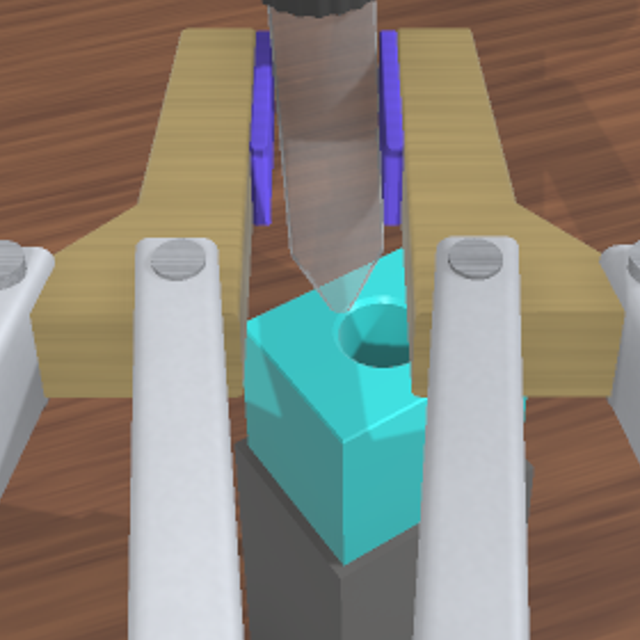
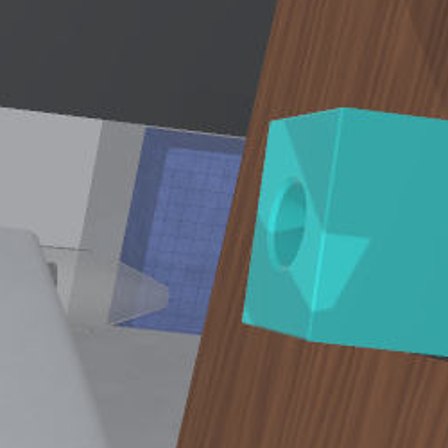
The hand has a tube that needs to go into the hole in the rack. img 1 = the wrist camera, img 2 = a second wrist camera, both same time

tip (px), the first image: (340, 304)
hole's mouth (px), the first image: (382, 331)
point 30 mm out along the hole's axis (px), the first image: (384, 157)
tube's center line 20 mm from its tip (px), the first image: (332, 177)
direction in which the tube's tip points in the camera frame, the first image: [0.05, 0.78, 0.63]
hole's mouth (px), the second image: (286, 224)
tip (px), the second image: (166, 296)
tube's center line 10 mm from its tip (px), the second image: (91, 290)
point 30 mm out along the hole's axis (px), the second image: (75, 199)
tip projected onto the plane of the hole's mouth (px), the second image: (295, 311)
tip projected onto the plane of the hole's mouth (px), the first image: (342, 404)

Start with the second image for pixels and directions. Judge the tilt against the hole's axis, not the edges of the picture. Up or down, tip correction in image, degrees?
Down 2°

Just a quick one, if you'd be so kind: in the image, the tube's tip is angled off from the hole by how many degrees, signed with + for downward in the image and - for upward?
-2°

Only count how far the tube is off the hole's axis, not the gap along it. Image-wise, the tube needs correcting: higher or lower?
Higher

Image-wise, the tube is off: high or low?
Low

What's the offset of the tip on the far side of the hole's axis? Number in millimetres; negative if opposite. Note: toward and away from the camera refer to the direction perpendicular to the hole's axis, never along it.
-8

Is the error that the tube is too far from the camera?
No

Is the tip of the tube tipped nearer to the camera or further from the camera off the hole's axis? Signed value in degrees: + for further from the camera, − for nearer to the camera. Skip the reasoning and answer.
-1
